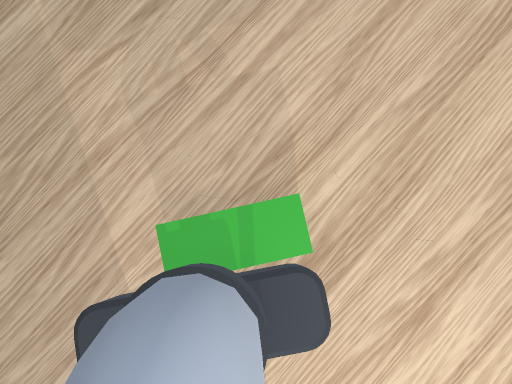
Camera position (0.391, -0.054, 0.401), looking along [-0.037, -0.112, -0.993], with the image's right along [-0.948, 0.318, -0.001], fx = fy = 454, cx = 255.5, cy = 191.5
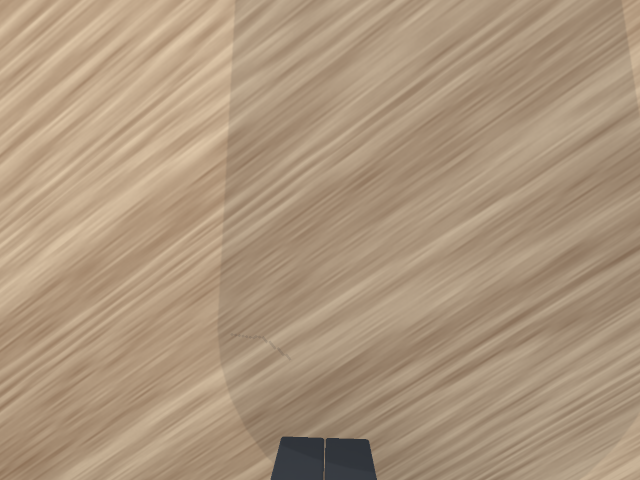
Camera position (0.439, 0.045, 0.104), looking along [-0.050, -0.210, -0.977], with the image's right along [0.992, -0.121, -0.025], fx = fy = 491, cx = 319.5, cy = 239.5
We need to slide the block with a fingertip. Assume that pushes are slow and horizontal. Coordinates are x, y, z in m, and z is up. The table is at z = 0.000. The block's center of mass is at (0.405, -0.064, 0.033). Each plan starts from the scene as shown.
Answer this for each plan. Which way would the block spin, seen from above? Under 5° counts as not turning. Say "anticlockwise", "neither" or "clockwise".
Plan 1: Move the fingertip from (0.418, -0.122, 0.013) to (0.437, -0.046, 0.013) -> anticlockwise
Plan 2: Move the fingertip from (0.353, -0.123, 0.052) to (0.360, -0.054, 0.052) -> clockwise
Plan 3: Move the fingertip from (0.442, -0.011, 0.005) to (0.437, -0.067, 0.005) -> clockwise
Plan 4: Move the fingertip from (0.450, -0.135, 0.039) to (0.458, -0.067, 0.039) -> anticlockwise
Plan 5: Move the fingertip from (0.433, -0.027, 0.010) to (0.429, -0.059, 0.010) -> clockwise
